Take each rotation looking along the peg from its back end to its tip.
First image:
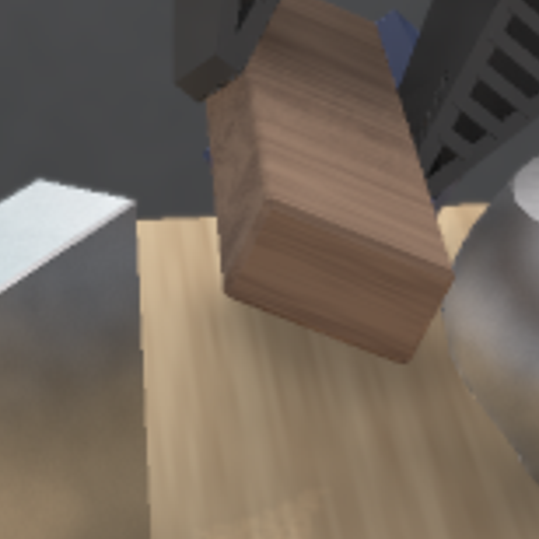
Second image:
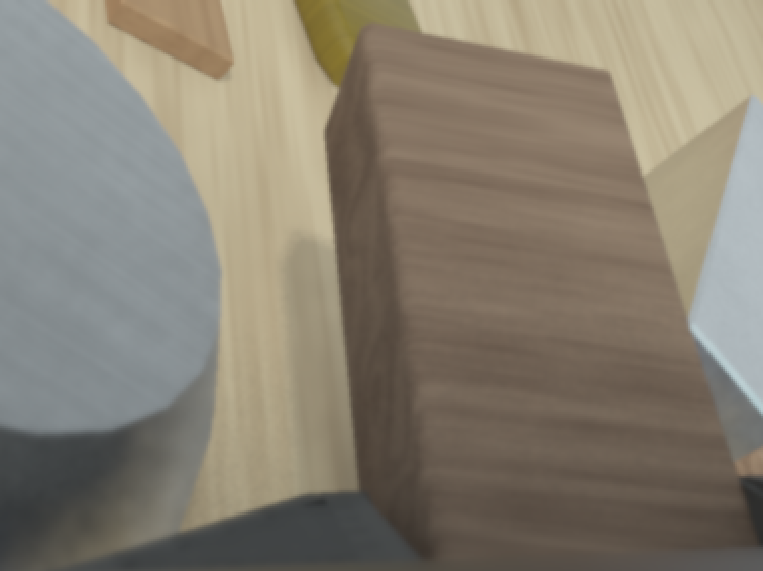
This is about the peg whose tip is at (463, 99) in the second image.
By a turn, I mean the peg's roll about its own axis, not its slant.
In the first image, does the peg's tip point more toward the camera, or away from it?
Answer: toward

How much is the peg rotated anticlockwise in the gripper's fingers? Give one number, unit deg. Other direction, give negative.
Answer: -15

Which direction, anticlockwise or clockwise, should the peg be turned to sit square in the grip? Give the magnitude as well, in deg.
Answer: anticlockwise, 15 degrees
